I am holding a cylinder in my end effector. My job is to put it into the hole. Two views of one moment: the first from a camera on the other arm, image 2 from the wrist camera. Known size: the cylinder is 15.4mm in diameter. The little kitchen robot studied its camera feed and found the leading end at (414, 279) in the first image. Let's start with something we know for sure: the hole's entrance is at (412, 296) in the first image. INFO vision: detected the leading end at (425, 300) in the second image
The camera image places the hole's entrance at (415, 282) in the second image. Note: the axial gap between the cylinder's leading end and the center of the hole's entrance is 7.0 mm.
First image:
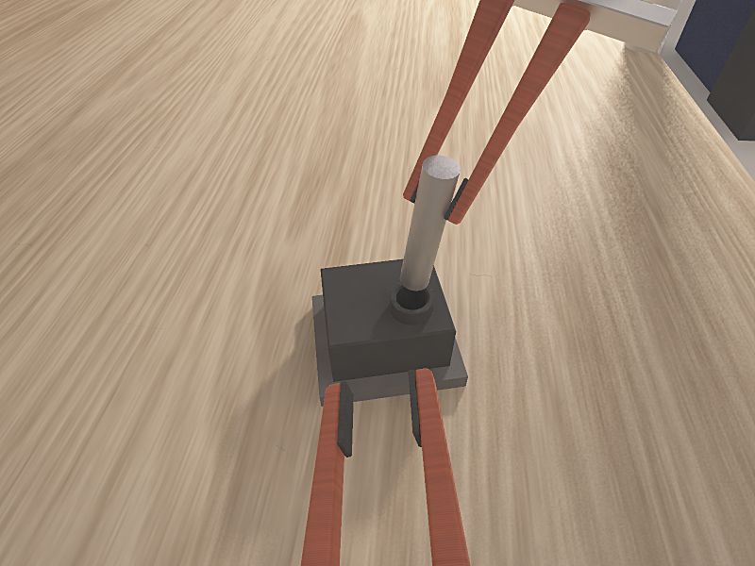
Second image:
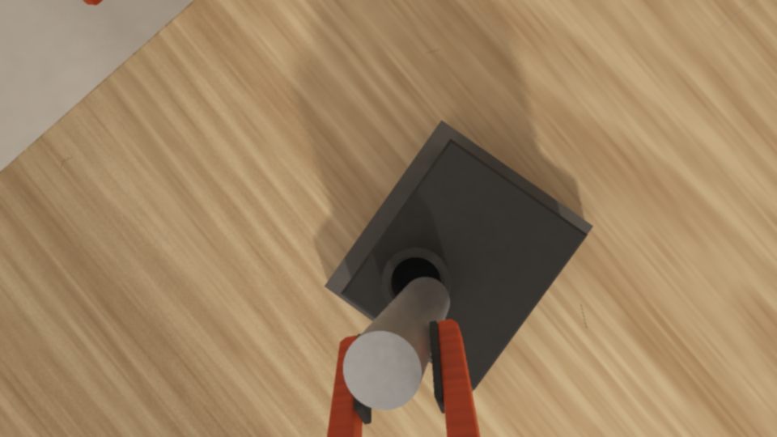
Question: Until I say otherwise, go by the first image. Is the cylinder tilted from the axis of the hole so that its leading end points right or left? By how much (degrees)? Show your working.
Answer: Leading end at (414, 279)
50 mm back along its center line: (431, 208)
If it were straight, that would be at (419, 202)
The difference has a component of 12.4 px right
At about 2.26 px/mm, that's 12.4 / 2.26 = 5.5 mm
Its back end leans asin(5.5 / 50) = 6° that way, so its leading end points left
Answer: Left, 6°

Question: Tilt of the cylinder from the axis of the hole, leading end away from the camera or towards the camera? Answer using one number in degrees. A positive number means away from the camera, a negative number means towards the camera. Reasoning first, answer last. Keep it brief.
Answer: If it were straight, the cylinder would be seen about 43° from end-on
It's seen about 40° from end-on
Its back end leans 43 - 40 = 3° towards the camera, so its leading end points away from the camera
Answer: 3

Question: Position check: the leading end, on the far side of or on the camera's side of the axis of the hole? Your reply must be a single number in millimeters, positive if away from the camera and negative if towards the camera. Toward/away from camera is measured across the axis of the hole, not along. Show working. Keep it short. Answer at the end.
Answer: Leading end at (414, 279), hole at (412, 296)
Gap along the axis ≈ 7.0 mm
Pushed straight in, it lands at (413, 288)
Its miss has a component of 8.2 px away from the camera
Scale that way ≈ 1.4 px/mm
Offset = 8.2 / 1.4 = 5.9 mm
Answer: 5.9
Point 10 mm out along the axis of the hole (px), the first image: (412, 283)
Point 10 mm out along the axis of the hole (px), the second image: (415, 286)
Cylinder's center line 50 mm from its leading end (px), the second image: (400, 340)
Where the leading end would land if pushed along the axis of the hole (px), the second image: (425, 297)

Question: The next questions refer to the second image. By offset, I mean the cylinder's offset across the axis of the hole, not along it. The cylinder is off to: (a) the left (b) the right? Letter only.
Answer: b

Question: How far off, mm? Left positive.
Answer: -3.3 mm
